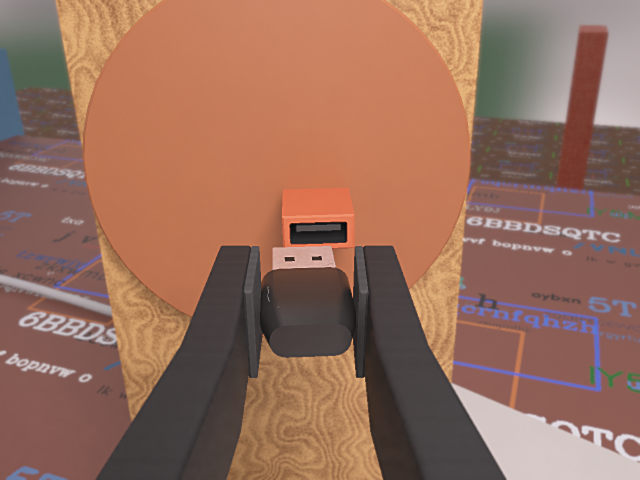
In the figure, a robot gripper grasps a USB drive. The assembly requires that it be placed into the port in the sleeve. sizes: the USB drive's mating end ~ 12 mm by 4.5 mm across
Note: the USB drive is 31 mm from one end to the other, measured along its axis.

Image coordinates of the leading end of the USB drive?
(302, 256)

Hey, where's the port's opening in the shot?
(318, 233)

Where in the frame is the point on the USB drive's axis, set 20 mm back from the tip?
(307, 306)

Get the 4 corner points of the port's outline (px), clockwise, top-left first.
(289, 223), (347, 221), (347, 242), (289, 244)

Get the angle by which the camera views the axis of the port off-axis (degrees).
24

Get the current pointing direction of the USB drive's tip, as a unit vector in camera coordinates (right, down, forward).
[-0.06, -0.42, 0.91]

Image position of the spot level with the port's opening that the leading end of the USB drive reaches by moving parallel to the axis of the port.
(301, 234)

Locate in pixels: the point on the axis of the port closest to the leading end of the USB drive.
(320, 254)

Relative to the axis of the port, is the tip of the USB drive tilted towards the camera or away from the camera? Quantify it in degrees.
0 degrees

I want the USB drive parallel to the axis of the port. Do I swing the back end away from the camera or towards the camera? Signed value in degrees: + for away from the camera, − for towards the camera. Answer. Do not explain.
0

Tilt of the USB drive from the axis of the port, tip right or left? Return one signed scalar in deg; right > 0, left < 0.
-2

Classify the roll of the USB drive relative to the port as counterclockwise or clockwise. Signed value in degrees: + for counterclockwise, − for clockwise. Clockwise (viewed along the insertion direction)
-1

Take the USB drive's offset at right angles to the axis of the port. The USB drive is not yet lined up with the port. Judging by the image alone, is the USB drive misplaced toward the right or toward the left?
Toward the left

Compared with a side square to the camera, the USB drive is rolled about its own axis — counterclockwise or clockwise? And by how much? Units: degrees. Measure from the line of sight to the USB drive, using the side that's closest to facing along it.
5 degrees clockwise
